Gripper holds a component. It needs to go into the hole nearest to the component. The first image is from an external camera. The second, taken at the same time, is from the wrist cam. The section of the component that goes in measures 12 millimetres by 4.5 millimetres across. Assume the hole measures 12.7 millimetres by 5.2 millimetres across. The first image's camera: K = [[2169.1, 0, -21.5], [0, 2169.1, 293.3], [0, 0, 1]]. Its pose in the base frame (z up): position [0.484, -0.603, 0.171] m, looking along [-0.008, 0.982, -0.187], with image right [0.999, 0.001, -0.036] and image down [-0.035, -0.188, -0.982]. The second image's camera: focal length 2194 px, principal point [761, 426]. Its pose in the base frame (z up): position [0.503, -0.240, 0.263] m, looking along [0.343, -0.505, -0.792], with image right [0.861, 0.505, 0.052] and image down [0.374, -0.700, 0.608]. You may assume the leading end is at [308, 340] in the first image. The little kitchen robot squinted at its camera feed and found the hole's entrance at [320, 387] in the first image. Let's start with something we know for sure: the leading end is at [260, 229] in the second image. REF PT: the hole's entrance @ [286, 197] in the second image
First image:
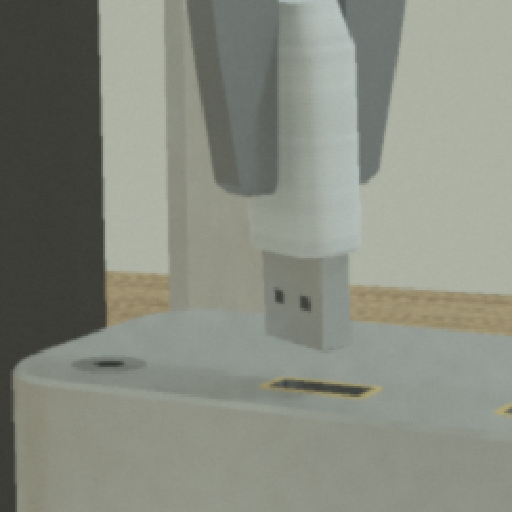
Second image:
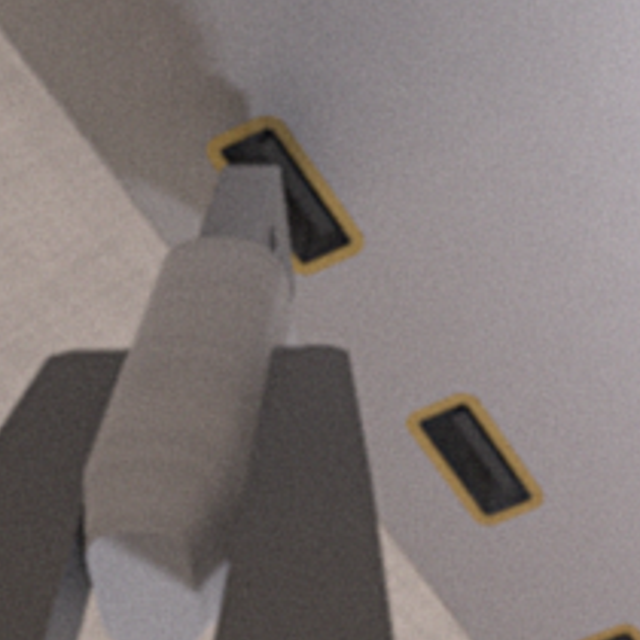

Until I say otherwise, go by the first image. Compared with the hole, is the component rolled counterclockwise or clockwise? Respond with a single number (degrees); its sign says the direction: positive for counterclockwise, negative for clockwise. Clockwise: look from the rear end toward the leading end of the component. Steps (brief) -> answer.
Across its leading end, its midline runs from [293, 344] to [322, 337]
Matched to the hole, that would run from [300, 345] to [316, 336]
So it's rolled about 26° clockwise
Final answer: -26

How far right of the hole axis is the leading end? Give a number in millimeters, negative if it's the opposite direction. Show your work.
Leading end at [308, 340], hole at [320, 387]
Gap along the axis ≈ 6.1 mm
Pushed straight in, it lands at [308, 388]
Its miss has a component of 12.2 px left
Scale that way ≈ 8.04 px/mm
Offset = 12.2 / 8.04 = 1.5 mm
Final answer: -1.5

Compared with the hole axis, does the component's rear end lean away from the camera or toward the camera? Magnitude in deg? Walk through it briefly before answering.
If it were straight, the component would be seen about 78° from end-on
It's seen about 76° from end-on
Its rear end leans 78 - 76 = 2° toward the camera, so its leading end points away from the camera
Final answer: toward, 2 degrees
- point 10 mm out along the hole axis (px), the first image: [320, 309]
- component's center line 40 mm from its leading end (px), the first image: [296, 21]
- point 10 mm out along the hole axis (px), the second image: [271, 264]
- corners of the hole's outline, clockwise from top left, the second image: [216, 149], [271, 124], [355, 243], [302, 266]
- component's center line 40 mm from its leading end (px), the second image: [154, 564]
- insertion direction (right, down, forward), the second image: [-0.05, -0.61, 0.79]
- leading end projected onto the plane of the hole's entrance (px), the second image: [269, 189]
